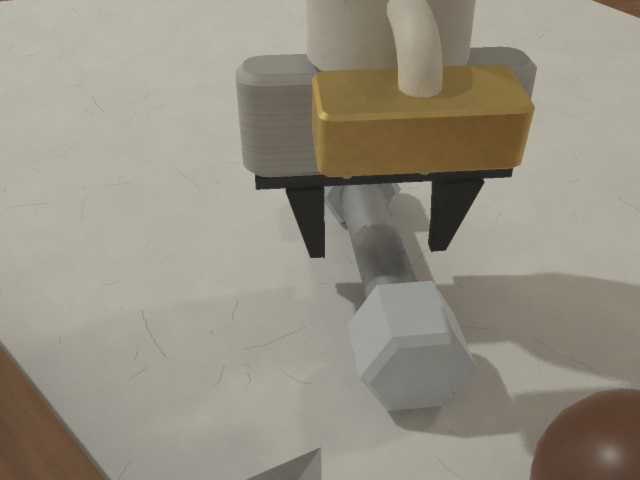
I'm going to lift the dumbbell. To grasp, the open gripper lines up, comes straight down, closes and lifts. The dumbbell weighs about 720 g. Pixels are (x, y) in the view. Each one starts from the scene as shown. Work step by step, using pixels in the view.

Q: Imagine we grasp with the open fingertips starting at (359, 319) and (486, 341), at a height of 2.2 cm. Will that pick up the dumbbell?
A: Way in: a finger hits the dumbbell at (359, 308).
Answer: No.

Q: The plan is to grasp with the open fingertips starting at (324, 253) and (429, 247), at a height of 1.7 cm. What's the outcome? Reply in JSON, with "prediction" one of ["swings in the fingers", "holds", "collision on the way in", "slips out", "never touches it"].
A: Way in: clear.
The fingers overlap it by 1.4 cm from their tips.
Width at the pads: 2.3 cm
Once gripped, the pads press on it head-on.
Weight: about 720 g
Center of mass: (378, 247), 0.0 cm horizontally from the middle of where it's gripped
The pads can hold that.
Answer: {"prediction": "holds"}
